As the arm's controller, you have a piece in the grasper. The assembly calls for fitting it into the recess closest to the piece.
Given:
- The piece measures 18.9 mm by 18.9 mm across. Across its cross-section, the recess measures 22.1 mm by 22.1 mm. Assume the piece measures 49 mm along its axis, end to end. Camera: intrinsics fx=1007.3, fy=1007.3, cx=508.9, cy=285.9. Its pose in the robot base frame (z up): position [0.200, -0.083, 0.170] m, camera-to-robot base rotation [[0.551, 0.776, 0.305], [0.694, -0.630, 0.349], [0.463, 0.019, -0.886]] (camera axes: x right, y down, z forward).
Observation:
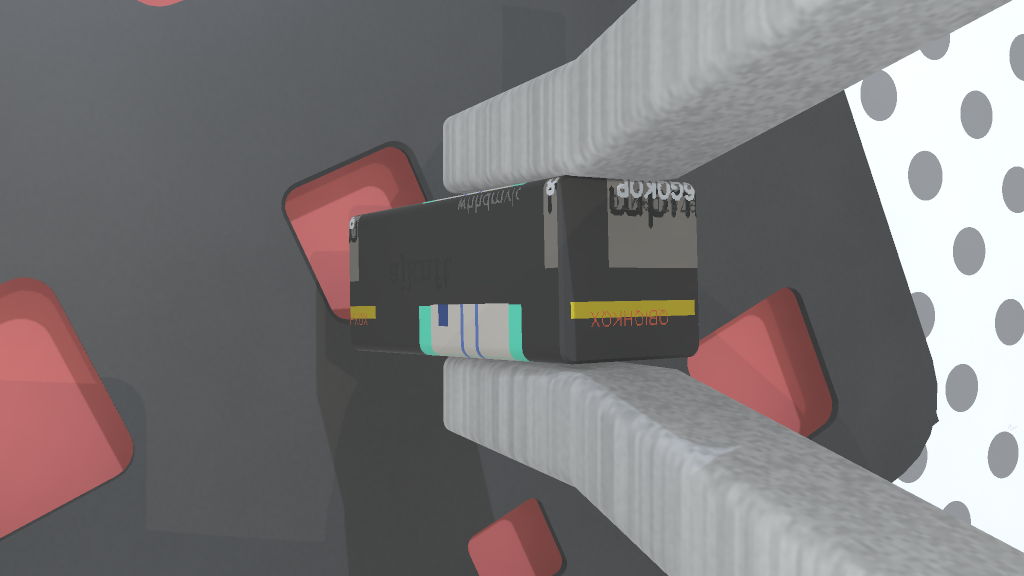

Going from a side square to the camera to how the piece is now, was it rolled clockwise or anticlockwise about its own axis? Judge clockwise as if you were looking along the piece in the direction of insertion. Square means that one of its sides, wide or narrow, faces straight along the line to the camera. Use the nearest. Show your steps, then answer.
Across its leading end, its midline runs from (407, 217) to (410, 348)
Square to the camera, that would run from (405, 217) to (412, 347)
So it's rolled about 3° clockwise
So: clockwise

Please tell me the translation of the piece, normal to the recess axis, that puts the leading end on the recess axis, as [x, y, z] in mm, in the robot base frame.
[-6.0, 4.8, 0.0]

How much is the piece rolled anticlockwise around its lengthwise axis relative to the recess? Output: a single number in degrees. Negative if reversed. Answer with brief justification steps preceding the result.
Across its leading end, its midline runs from (407, 217) to (410, 348)
Matched to the recess, that would run from (382, 222) to (434, 340)
So it's rolled about 26° clockwise
So: -26

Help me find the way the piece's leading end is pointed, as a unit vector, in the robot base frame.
[-0.03, -0.11, -0.99]

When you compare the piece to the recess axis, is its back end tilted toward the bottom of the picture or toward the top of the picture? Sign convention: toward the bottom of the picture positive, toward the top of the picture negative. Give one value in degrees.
-2

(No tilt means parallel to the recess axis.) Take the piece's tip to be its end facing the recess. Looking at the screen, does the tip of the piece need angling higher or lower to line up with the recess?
Higher

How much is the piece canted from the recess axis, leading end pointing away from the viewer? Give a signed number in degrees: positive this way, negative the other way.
-6

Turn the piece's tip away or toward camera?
away

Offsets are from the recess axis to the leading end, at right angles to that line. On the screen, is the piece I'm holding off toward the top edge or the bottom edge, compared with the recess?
bottom

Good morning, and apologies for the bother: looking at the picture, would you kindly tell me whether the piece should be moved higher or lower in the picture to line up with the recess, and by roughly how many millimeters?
Higher, by 7.7 mm
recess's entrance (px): (372, 231)
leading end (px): (409, 282)
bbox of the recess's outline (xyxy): [279, 139, 458, 326]
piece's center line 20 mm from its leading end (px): (483, 278)
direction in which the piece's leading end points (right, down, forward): [-0.55, 0.02, 0.83]
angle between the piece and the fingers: 4°
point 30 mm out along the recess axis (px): (451, 225)
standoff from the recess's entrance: 15.3 mm
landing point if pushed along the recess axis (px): (372, 281)
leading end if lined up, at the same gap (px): (409, 228)
